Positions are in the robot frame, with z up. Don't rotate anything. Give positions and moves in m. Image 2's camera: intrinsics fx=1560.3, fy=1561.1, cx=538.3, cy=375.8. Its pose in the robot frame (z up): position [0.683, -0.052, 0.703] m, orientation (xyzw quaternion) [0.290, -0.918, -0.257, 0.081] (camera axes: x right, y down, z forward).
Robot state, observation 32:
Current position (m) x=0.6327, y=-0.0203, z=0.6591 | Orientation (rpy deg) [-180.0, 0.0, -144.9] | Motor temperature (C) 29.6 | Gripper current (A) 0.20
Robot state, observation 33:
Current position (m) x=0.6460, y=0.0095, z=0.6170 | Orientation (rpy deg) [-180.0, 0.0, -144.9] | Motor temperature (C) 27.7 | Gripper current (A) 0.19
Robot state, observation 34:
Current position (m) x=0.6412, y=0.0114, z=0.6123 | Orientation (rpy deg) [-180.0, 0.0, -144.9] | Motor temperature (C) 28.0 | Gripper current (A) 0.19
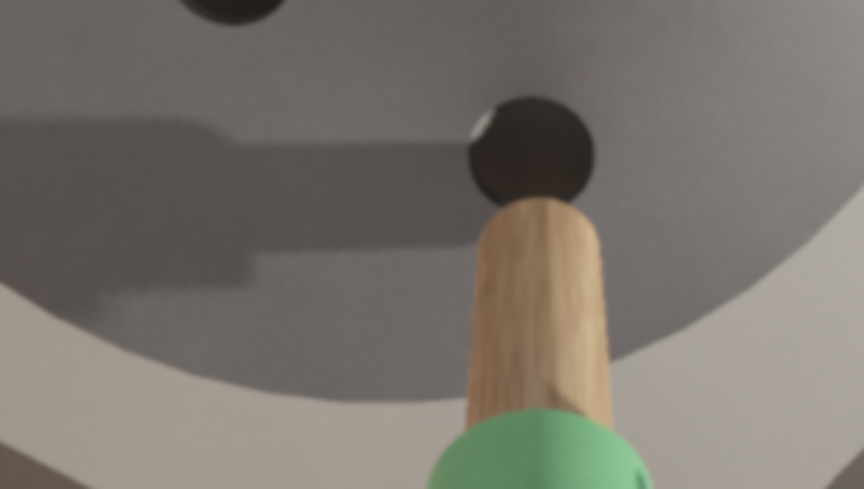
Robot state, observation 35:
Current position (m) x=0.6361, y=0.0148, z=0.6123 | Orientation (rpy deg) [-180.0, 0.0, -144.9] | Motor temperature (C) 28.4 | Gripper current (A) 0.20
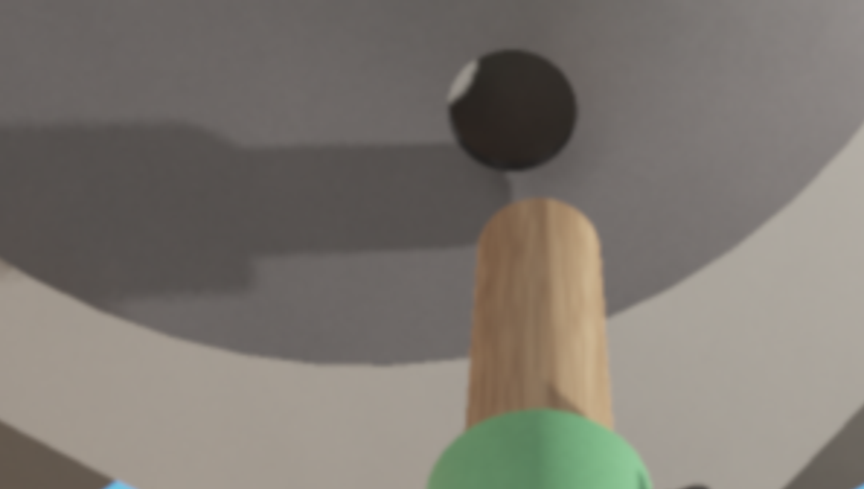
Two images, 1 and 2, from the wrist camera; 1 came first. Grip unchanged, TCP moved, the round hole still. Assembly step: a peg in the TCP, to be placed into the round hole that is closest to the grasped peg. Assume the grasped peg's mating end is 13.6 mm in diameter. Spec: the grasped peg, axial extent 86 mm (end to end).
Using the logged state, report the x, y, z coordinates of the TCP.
x=0.6361, y=0.0148, z=0.6123
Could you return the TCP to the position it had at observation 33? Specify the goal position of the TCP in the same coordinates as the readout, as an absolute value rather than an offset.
x=0.6460, y=0.0095, z=0.6170
